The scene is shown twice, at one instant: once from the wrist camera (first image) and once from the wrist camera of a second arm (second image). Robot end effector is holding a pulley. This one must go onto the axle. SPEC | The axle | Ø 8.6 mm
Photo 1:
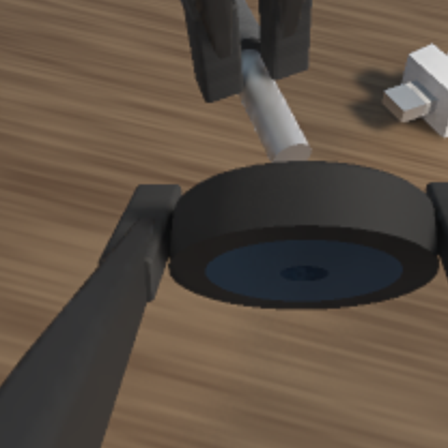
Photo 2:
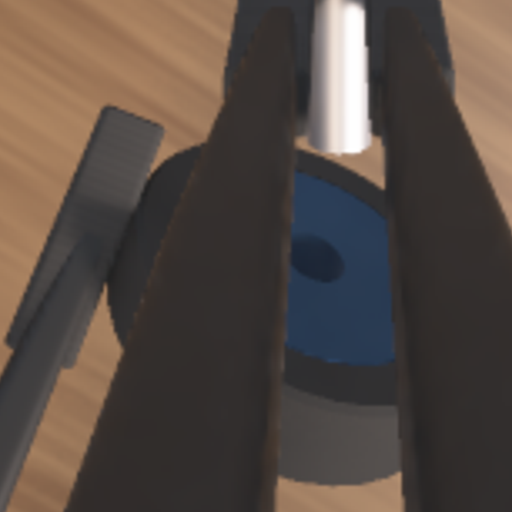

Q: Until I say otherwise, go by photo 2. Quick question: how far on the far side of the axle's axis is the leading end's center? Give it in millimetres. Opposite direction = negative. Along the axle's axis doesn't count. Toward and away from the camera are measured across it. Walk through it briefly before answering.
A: Photo 2: leading end at (313, 256), axle at (339, 140)
Photo 1: leading end at (304, 214), axle at (291, 157)
Let g be the gap along the axis, d the offset away from photo 2's camera, and s the offset to the right in photo 2
s ≈ -3.5 mm
In photo 2 it looks 14.6 mm out along the axis: 0.92 g - 0.39 d = 14.6
In photo 1 it looks 10.4 mm out along the axis: 0.84 g + 0.52 d + 0.12 s = 10.4
Solving: g = 14.7 mm, d = -2.9 mm
Final answer: -2.9
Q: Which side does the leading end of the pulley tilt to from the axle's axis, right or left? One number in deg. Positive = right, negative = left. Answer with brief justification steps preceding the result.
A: Leading end at (313, 256)
10 mm back along its center line: (284, 315)
If it were straight, that would be at (313, 328)
The difference has a component of 29.3 px left
At about 7.57 px/mm, that's 29.3 / 7.57 = 3.9 mm
Its back end leans asin(3.9 / 10) = 23° that way, so its leading end points right
Final answer: 23
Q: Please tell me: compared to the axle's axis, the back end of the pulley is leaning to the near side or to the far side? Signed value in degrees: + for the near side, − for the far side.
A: -10
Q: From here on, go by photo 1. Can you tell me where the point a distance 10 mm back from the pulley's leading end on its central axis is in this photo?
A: (304, 266)
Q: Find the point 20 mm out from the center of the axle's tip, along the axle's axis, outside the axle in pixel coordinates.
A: (332, 238)
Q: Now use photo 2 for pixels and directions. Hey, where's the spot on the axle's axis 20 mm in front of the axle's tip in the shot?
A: (339, 283)
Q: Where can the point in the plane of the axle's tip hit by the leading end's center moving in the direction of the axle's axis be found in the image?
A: (312, 149)
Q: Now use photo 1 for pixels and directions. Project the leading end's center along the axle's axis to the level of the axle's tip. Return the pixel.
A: (275, 155)
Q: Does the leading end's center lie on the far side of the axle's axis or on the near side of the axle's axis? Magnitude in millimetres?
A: 3.5 mm to the near side
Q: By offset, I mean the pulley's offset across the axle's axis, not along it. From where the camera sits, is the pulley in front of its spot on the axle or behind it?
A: in front
